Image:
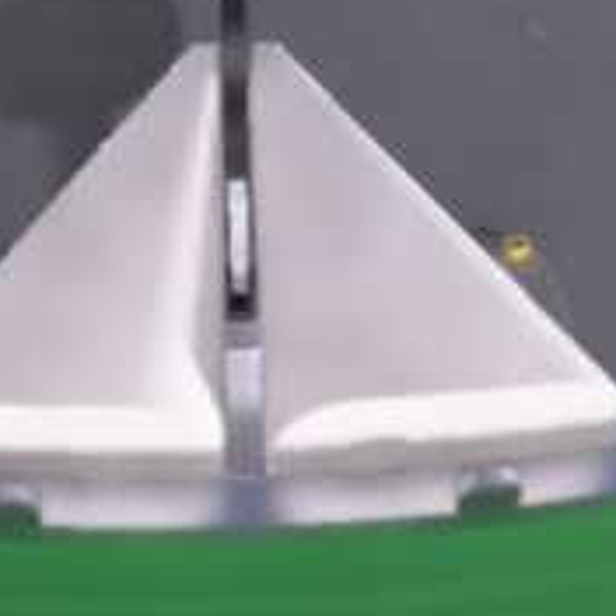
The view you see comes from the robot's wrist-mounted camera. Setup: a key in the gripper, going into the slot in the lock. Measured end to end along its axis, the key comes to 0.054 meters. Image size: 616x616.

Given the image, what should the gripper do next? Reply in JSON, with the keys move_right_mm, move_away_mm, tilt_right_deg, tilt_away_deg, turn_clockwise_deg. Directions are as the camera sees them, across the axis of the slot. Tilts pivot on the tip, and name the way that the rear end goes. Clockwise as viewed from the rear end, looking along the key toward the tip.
{"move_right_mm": -0.3, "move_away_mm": 0.1, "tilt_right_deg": 0, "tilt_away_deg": 0, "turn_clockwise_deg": 0}
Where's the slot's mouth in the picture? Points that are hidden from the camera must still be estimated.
(238, 292)
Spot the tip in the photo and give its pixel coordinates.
(240, 287)
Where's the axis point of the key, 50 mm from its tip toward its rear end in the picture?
(233, 28)
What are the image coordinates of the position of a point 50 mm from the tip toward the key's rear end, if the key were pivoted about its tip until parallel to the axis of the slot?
(232, 27)
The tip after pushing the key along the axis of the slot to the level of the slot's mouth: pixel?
(240, 292)
